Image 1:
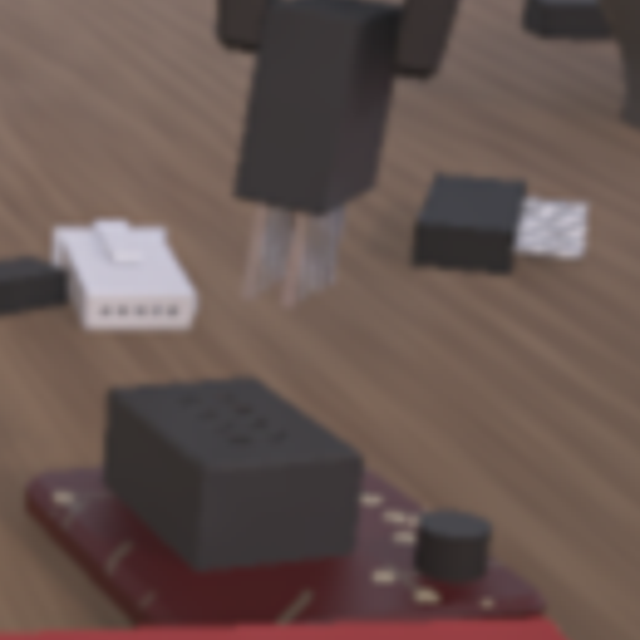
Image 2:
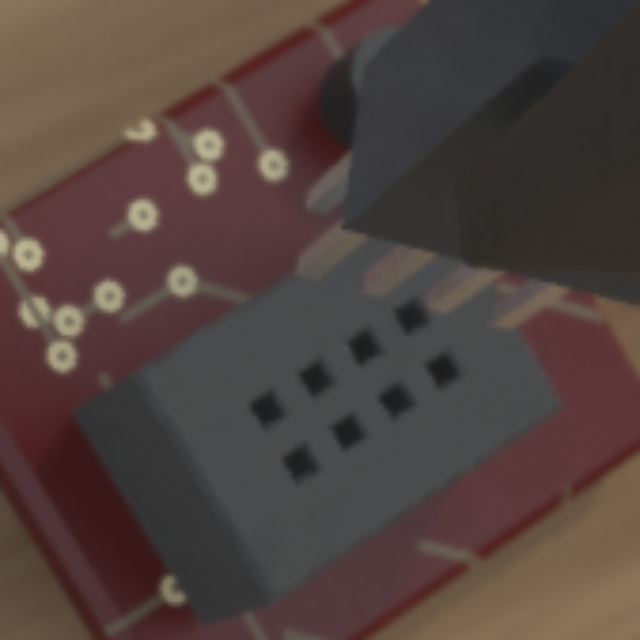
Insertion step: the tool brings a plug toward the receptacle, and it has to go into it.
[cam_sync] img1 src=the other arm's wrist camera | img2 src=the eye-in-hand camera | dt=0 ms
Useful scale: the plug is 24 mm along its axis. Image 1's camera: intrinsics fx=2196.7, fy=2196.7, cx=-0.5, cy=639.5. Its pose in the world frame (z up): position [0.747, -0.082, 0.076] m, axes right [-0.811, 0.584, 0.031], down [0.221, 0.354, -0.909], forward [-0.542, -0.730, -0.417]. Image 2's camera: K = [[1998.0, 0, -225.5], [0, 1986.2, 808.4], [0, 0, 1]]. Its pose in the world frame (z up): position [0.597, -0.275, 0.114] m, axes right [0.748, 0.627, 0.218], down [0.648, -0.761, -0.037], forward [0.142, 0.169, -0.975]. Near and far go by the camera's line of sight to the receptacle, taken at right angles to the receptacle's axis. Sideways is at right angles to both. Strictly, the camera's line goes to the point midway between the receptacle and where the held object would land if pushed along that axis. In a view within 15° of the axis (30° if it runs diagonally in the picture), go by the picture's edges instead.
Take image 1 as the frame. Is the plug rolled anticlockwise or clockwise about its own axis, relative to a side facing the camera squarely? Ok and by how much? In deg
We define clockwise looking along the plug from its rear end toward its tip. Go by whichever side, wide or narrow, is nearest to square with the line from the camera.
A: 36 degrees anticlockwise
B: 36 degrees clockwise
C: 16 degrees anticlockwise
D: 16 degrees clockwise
D
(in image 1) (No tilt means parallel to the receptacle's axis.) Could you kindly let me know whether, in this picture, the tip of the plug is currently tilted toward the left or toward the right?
The tip is tilted toward the left.
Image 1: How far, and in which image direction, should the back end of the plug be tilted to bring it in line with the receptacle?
5° to the left
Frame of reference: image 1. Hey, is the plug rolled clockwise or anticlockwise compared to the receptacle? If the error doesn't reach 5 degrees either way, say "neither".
clockwise
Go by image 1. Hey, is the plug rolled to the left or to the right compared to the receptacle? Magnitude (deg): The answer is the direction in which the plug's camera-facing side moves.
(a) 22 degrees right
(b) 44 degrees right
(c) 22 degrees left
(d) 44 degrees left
d
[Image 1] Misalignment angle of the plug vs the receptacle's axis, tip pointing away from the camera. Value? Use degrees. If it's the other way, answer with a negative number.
-1
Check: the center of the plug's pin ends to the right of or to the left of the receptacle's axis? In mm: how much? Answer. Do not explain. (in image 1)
4.0 mm right
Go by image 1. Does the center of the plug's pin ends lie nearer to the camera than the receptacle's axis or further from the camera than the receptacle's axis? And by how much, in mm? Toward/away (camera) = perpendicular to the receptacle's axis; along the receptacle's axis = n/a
2.7 mm further
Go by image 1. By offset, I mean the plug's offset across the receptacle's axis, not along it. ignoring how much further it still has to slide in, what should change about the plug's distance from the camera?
make it closer
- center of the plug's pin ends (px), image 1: (288, 289)
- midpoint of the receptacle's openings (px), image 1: (231, 418)
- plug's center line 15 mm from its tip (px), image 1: (318, 116)
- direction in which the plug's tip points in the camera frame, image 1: [-0.12, 0.91, 0.40]
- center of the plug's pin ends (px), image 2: (410, 260)
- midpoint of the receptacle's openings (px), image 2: (357, 389)
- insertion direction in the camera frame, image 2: [-0.22, 0.04, 0.98]
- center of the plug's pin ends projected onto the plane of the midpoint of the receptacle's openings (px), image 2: (304, 321)
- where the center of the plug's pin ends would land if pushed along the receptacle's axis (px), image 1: (277, 411)
